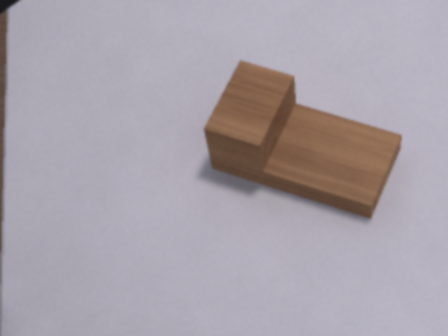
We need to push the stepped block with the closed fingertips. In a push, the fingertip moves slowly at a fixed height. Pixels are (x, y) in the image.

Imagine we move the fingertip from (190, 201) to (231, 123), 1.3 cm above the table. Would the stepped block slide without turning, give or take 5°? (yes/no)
no
